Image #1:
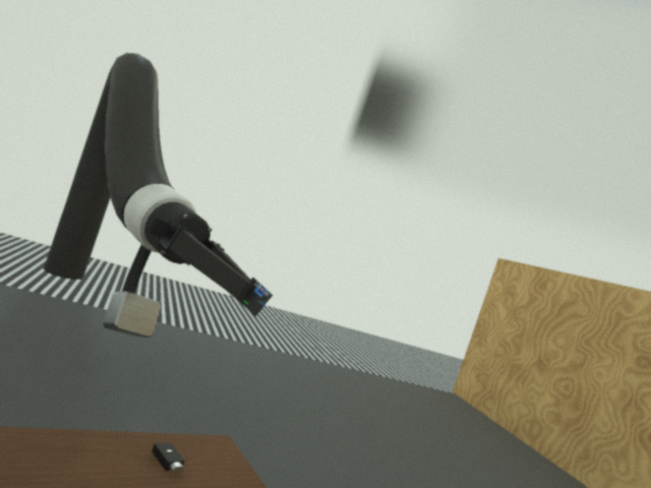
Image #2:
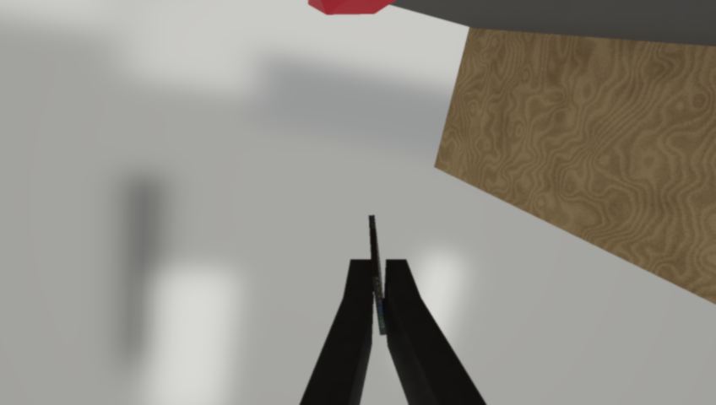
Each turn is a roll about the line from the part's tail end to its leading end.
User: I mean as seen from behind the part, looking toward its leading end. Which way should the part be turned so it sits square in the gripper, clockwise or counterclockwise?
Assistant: clockwise

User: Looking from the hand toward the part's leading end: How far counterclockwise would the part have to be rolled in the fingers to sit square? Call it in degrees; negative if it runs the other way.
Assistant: -8

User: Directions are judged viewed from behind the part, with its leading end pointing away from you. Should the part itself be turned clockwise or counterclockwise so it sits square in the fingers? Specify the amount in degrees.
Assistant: clockwise, 8°
